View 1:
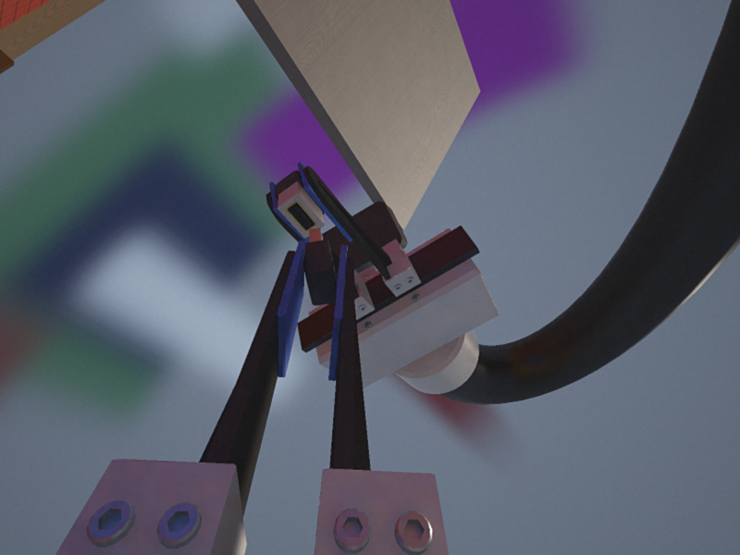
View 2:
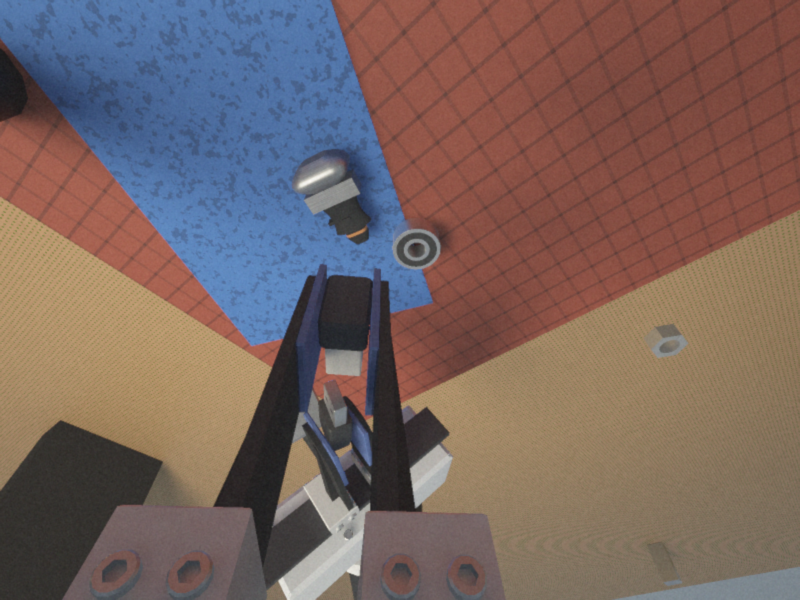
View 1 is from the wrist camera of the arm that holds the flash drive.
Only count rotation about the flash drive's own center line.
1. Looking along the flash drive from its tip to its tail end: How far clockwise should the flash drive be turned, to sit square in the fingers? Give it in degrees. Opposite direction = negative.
-13
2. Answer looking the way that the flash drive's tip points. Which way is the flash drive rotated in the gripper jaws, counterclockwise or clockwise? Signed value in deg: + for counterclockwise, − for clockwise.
+13
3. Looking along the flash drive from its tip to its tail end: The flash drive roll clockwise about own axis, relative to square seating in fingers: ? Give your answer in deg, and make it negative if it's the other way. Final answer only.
+13
